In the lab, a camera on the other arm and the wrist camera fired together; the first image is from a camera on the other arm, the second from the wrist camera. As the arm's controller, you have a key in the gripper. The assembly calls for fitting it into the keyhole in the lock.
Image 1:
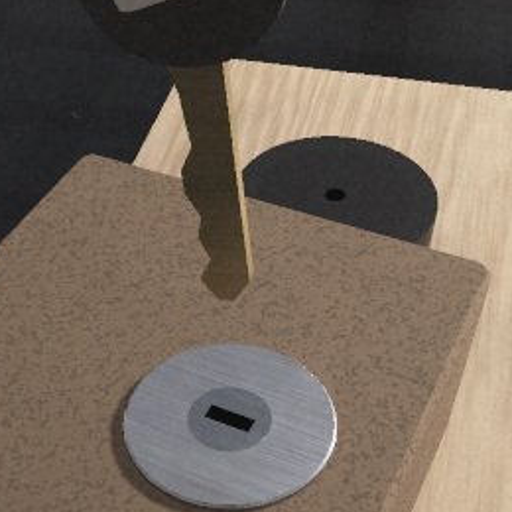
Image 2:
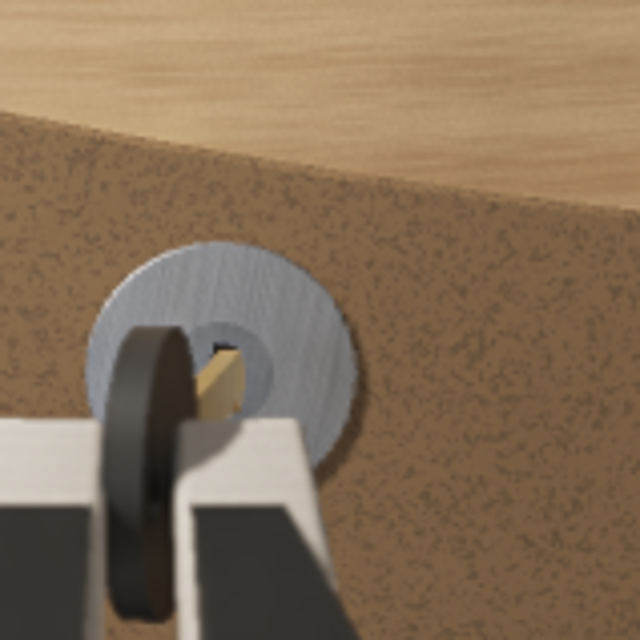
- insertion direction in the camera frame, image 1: [0.03, 0.62, 0.78]
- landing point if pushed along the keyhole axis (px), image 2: (247, 369)
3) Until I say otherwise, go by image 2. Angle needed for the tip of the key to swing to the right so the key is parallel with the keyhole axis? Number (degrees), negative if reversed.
-6
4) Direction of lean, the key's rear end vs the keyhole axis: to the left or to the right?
left
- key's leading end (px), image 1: (228, 296)
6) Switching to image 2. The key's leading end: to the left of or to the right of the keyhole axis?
right
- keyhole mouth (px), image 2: (219, 374)
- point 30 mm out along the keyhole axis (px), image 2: (201, 383)
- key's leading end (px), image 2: (235, 377)
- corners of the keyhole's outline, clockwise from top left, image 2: (214, 342), (236, 346), (225, 406), (202, 402)
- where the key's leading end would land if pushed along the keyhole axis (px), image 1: (228, 435)
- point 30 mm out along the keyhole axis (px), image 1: (230, 263)
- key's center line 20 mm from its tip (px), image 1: (206, 144)
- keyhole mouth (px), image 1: (229, 418)
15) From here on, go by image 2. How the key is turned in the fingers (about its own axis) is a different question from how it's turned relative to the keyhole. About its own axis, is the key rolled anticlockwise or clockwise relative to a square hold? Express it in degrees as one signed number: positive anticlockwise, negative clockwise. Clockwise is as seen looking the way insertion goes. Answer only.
1
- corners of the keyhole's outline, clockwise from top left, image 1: (211, 404), (255, 420), (248, 432), (203, 416)
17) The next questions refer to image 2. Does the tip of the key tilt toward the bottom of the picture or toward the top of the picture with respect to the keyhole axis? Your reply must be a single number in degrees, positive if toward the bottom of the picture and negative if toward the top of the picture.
-9
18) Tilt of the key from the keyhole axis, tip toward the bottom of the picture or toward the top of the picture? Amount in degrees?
9° up
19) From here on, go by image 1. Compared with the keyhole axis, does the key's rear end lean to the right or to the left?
left
